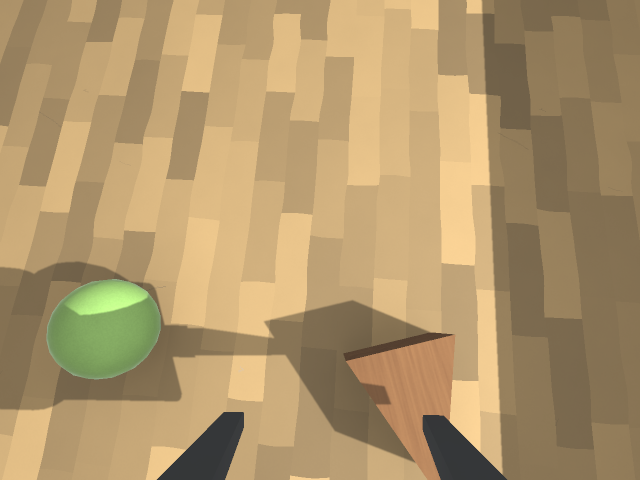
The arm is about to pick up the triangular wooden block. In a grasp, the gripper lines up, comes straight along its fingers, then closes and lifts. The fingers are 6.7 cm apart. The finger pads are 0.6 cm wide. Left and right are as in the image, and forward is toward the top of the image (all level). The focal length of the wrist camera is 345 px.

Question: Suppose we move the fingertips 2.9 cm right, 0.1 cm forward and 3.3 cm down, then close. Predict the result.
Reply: It's held firmly, and lifts cleanly.

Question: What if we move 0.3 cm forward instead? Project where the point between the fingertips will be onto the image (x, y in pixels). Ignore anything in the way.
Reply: [332, 412]

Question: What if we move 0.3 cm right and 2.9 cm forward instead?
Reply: [339, 338]

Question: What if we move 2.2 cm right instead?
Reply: [392, 420]

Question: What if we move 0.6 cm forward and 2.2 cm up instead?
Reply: [332, 418]
